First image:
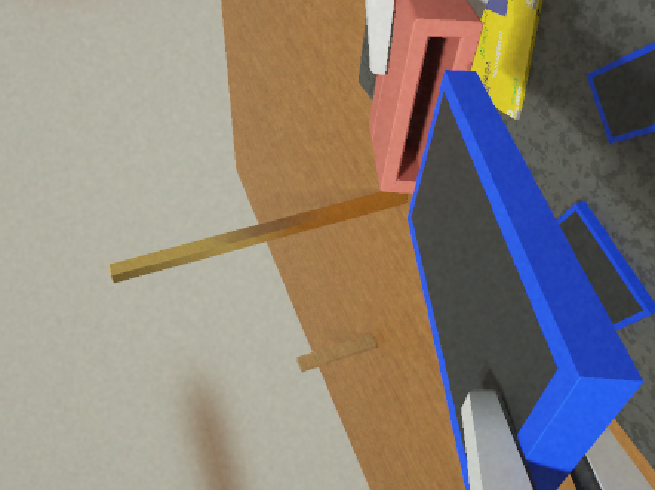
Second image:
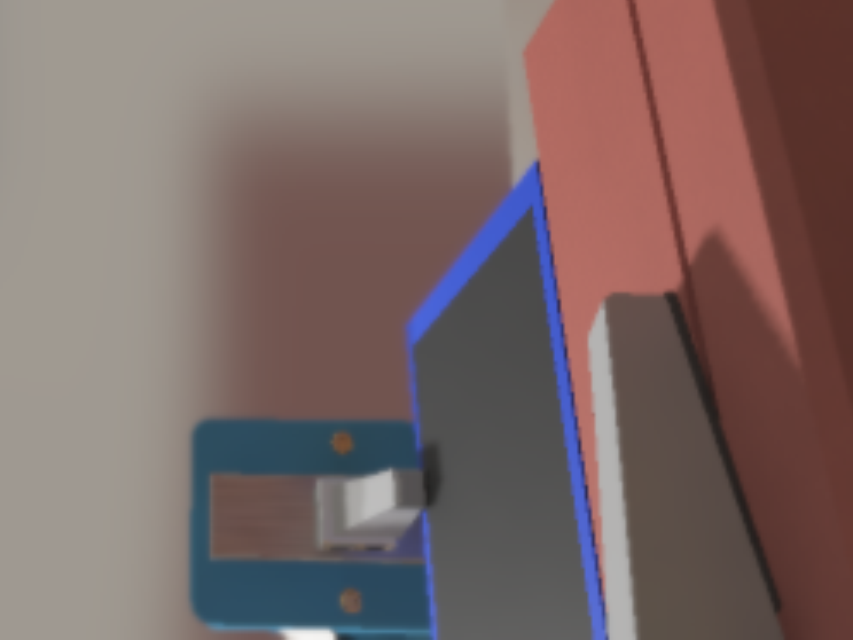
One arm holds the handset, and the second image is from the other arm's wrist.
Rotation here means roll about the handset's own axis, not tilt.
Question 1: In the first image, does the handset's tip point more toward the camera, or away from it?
away
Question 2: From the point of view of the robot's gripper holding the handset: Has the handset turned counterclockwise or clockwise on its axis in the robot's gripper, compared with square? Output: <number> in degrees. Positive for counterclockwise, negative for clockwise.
0.0
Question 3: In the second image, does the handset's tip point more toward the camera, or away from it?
toward
